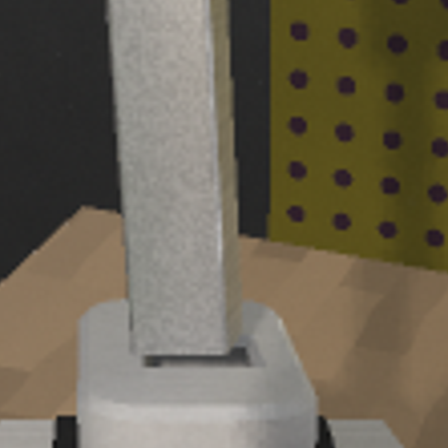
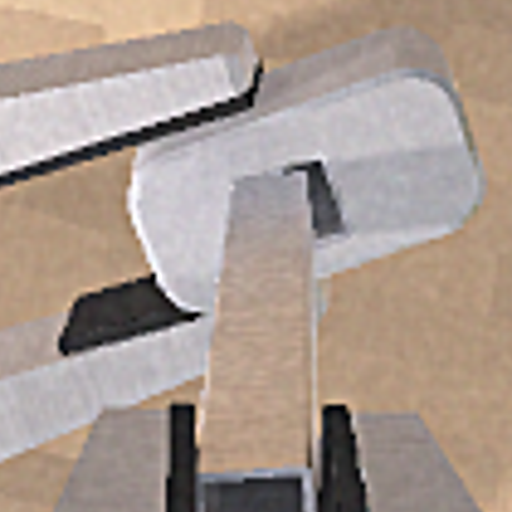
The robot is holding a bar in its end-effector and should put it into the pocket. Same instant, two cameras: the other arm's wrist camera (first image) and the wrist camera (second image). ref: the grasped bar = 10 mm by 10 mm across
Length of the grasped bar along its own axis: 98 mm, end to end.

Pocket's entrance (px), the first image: (200, 350)
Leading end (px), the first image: (188, 341)
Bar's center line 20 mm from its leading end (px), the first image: (176, 146)
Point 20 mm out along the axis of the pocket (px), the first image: (203, 159)
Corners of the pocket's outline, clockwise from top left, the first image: (149, 338), (245, 337), (255, 363), (152, 364)
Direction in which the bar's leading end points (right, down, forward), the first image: [0.07, 0.95, 0.31]
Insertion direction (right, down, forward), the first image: [0.00, 0.95, 0.31]
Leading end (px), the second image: (272, 211)
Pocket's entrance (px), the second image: (295, 210)
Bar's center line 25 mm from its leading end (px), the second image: (269, 268)
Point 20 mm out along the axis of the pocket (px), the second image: (299, 264)
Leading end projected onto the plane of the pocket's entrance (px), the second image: (272, 207)
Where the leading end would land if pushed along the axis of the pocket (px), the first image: (188, 357)
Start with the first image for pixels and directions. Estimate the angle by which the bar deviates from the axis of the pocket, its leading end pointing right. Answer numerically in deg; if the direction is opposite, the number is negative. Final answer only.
3.9
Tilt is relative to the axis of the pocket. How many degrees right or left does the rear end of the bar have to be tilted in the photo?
3.9° right.
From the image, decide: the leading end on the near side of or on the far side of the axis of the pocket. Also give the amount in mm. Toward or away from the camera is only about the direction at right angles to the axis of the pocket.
3 mm to the near side
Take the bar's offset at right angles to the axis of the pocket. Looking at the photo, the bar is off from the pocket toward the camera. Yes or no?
Yes
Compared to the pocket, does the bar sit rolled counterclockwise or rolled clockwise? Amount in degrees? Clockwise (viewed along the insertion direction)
14.6 degrees clockwise
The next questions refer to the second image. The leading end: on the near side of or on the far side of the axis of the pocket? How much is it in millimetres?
1 mm to the near side
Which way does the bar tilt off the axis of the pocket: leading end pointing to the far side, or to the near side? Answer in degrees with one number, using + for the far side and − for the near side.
3.7
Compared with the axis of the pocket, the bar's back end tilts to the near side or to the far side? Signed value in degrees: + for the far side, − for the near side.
-3.7
